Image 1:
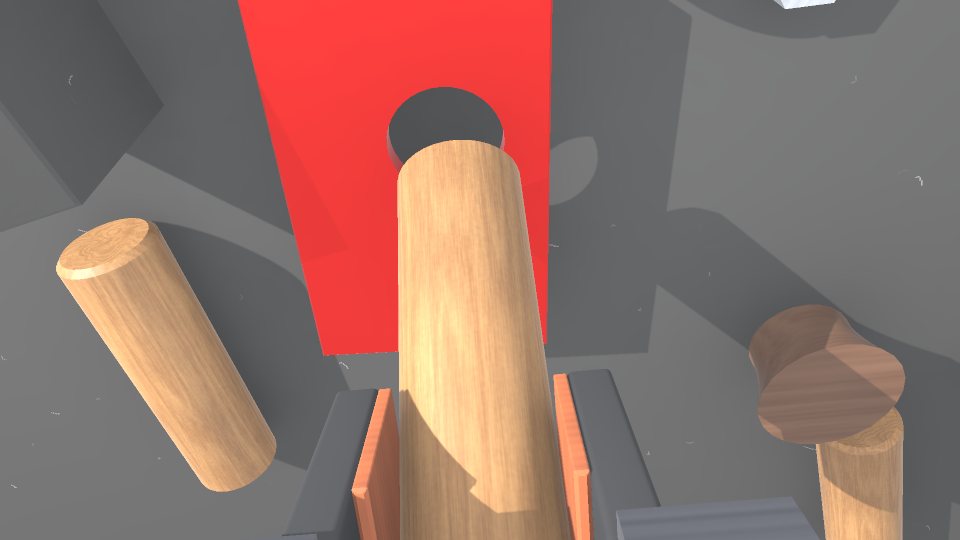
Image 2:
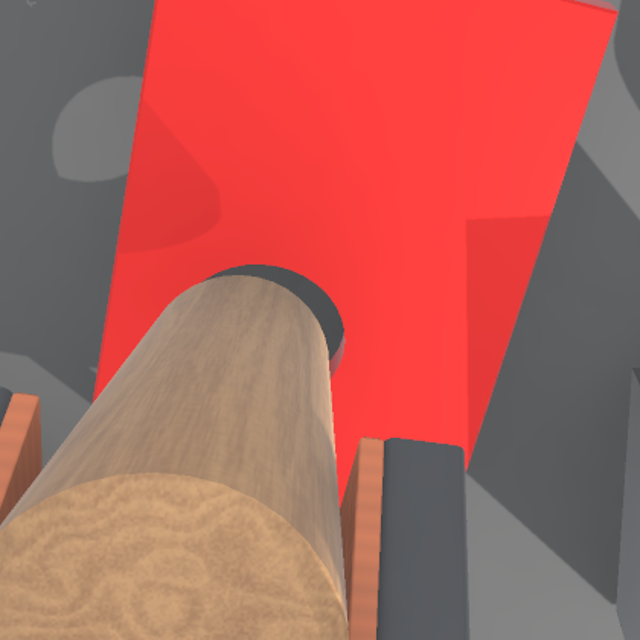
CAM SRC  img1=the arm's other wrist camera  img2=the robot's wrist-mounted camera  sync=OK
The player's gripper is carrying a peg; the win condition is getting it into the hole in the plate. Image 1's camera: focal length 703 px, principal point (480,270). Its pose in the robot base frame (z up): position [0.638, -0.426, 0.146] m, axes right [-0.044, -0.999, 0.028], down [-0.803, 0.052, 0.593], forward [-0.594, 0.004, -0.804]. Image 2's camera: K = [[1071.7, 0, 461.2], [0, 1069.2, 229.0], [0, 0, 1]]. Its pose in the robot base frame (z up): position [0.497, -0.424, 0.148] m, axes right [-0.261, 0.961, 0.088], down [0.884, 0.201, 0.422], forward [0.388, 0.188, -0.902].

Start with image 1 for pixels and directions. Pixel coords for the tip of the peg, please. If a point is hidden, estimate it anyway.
(458,177)

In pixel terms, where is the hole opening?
(445,143)

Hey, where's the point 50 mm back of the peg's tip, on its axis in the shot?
(477,429)

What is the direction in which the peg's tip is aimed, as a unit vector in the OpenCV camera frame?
[-0.07, -0.82, 0.57]

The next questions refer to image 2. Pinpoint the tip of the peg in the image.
(238,361)

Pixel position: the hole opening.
(260,339)

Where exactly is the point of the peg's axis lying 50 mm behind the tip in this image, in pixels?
(198,498)

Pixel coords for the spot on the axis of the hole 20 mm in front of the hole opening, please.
(246,424)

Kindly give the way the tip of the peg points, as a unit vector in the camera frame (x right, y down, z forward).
[-0.14, -0.10, 0.98]

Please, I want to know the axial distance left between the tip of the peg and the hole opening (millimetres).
10.2 mm

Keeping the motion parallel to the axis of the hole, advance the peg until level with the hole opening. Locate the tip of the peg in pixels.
(245,322)

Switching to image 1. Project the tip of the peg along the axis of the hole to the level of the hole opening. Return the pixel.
(458,153)

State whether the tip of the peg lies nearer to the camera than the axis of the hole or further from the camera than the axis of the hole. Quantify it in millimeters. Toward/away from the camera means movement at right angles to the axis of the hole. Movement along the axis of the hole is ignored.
further, 2.1 mm

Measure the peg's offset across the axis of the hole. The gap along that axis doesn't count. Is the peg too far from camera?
Yes

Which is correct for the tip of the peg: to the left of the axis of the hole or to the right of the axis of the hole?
right

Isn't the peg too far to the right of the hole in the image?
Yes

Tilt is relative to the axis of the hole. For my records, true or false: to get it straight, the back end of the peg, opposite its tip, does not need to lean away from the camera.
True

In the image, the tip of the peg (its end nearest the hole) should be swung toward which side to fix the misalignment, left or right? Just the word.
right

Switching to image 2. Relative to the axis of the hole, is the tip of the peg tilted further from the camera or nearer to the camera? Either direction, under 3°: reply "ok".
further

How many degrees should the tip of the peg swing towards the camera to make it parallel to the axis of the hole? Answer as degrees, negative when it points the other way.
19
